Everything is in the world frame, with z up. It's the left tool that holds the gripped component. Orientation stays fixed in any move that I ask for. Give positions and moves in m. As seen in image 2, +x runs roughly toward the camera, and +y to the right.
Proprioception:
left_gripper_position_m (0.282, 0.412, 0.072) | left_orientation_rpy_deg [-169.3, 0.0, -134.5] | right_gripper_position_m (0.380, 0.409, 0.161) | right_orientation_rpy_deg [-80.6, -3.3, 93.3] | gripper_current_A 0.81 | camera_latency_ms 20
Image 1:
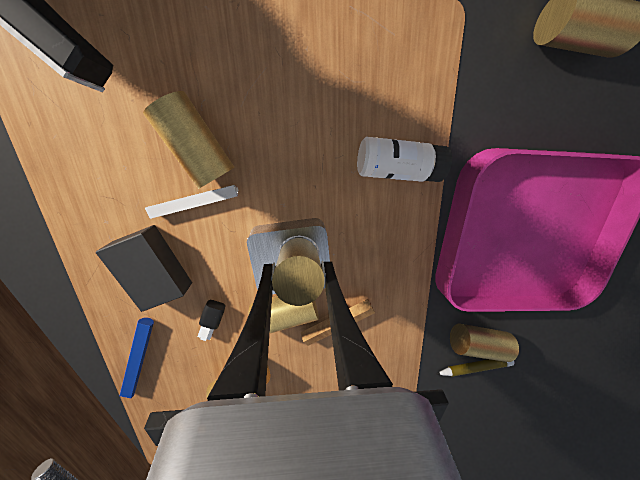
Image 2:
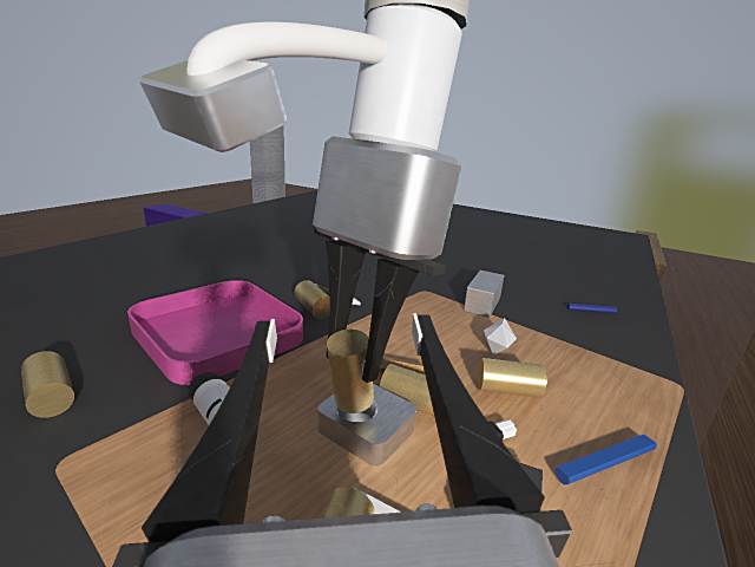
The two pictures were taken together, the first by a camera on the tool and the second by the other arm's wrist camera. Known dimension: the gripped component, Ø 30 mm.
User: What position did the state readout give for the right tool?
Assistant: (0.380, 0.409, 0.161)
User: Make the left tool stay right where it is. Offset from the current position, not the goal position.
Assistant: (0.000, 0.000, 0.000)
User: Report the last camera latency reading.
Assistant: 20 ms
